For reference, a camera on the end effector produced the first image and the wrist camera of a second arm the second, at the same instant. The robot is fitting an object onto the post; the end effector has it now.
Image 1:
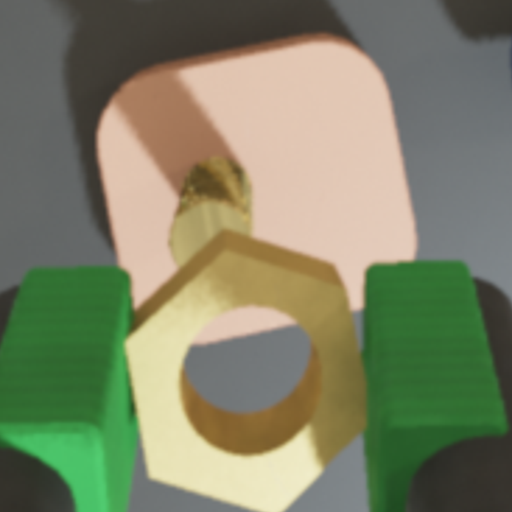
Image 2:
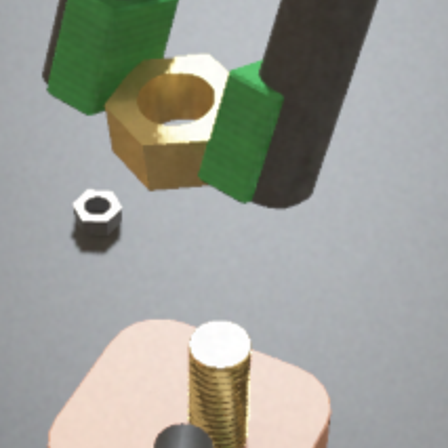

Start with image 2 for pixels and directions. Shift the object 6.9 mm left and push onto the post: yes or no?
No. That move goes the wrong way. Swing the object's back end 5 degrees right and 2 degrees farther from the camera, pivoting on its leading end. Move the object 6.9 mm right. Then guide it straight on.
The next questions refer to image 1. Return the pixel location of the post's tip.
(210, 242)
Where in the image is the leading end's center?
(246, 344)
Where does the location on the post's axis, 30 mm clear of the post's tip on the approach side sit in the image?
(200, 320)
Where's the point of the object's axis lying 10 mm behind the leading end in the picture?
(250, 380)
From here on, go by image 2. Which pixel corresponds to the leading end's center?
(182, 146)
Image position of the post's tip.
(220, 343)
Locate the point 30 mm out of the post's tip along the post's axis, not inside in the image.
(223, 229)
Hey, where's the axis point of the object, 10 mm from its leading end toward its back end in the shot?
(176, 99)
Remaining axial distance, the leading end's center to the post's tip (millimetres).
49.1 mm
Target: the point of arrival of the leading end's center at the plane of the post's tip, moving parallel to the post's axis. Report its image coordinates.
(182, 345)
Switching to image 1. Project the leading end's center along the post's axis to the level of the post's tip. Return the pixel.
(248, 209)
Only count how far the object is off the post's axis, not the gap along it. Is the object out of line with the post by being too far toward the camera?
Yes
